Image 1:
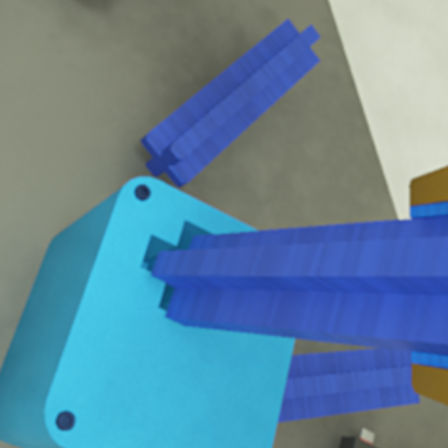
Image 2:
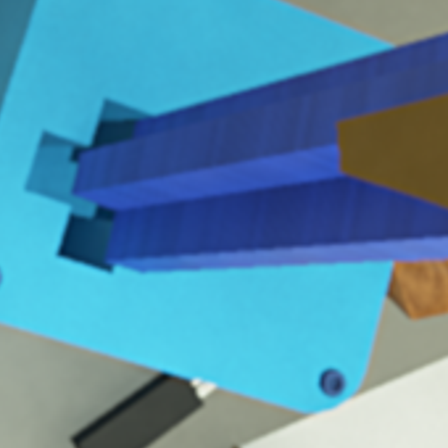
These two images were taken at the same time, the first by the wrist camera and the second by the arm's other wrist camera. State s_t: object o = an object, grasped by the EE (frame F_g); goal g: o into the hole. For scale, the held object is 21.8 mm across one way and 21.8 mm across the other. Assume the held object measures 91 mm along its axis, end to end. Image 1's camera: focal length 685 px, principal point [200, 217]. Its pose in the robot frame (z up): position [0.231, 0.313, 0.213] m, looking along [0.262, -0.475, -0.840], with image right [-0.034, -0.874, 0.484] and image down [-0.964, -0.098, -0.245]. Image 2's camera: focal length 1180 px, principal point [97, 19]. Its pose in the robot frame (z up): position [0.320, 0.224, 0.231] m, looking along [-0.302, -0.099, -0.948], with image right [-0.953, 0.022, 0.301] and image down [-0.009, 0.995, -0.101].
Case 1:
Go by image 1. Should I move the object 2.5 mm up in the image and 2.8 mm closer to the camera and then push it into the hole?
Not yet. That move goes the wrong way. Swing the object's rear end 11 degrees up in the image and 3 degrees closer to the camera, pivoting on its tip. Move the object 2.5 mm up in the image and 2.8 mm farther from the camera. Then slide it straight in.
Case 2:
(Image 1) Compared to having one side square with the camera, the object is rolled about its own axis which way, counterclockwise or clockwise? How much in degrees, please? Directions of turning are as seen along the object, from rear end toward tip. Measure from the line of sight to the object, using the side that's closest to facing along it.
clockwise, 22 degrees
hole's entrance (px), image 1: [187, 269]
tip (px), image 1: [186, 280]
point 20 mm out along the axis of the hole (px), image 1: [227, 253]
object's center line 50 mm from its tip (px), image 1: [331, 282]
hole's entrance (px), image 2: [108, 185]
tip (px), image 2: [135, 196]
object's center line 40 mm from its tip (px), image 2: [294, 169]
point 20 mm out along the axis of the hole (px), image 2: [154, 190]
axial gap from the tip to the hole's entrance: 2.4 mm
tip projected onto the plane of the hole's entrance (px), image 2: [130, 195]
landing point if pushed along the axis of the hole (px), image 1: [181, 282]
